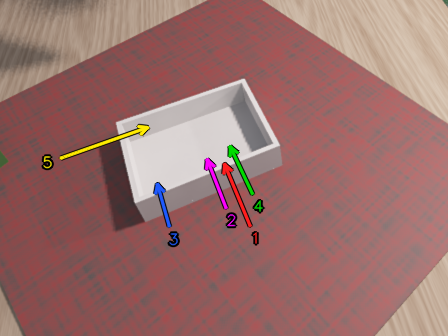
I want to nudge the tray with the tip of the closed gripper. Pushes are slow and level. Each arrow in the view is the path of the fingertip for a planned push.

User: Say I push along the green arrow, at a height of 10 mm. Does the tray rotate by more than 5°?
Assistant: Yes
